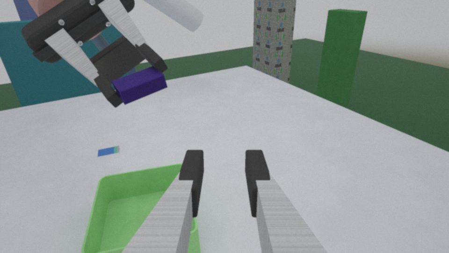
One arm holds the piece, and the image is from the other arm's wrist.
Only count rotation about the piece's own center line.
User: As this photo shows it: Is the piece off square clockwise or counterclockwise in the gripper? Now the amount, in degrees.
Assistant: 16.9 deg clockwise

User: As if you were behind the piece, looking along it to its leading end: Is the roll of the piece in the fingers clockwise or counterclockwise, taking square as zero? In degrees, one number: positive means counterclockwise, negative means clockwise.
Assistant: 16.9

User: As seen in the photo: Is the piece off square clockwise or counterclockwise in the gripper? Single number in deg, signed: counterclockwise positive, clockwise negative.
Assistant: -16.9

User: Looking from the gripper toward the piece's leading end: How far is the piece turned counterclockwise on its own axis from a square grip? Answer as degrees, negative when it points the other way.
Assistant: 16.9
